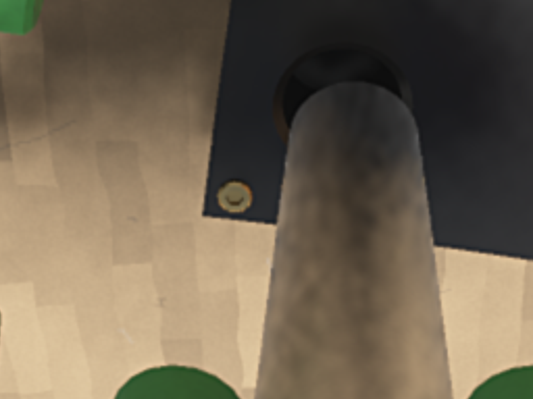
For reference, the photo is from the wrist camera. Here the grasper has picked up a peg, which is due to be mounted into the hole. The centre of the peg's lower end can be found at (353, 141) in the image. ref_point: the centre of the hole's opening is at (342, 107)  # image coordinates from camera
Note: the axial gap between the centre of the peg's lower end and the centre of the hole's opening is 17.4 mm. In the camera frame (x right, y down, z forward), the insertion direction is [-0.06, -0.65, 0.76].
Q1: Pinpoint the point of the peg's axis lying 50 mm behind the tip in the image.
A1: (353, 301)
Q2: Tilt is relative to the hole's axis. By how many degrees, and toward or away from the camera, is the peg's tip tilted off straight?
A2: 2 degrees, away from the camera.
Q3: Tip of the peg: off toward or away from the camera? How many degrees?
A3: Away, 2°
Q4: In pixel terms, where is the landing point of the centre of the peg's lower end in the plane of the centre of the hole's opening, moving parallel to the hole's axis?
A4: (348, 101)
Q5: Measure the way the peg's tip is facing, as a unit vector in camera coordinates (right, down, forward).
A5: [0.00, -0.62, 0.78]
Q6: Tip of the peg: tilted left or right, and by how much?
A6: Right by 3°
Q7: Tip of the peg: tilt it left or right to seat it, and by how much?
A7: Left by 3°
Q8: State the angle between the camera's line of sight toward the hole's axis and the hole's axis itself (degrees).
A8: 22°
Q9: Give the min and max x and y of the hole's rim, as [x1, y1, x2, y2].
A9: [282, 52, 402, 161]
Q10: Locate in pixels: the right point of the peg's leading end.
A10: (418, 135)
